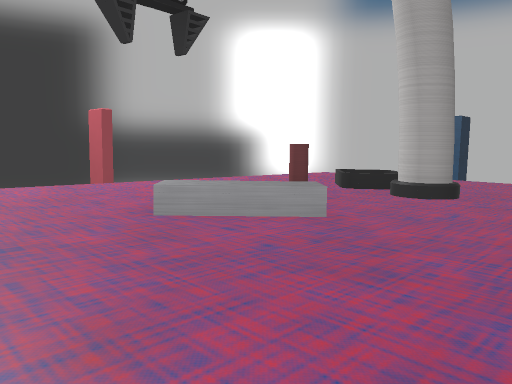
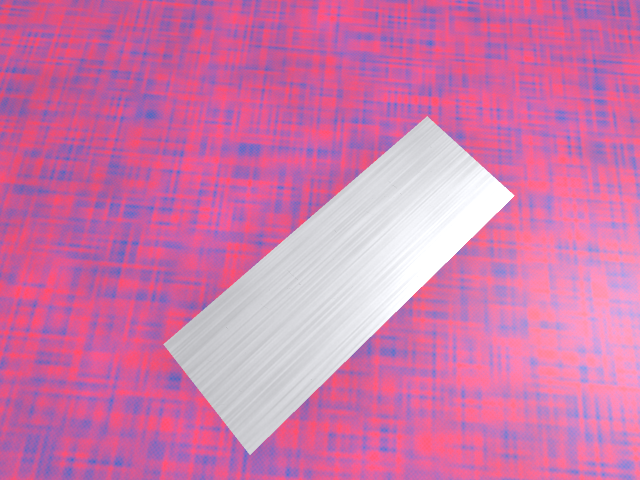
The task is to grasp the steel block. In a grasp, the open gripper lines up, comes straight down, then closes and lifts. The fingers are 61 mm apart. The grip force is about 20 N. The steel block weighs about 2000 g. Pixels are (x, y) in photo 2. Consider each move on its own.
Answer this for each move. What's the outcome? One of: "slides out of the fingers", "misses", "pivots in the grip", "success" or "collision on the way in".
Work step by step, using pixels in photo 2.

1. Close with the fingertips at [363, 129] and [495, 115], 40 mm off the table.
Way in: clear.
Between the pads: nothing. They close 11 mm short of it.
Answer: misses

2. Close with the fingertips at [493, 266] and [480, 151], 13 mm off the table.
Way in: clear.
The fingers overlap it by 15 mm from their tips.
They meet a corner or a slope.
That's too steep for friction to hold.
Answer: slides out of the fingers
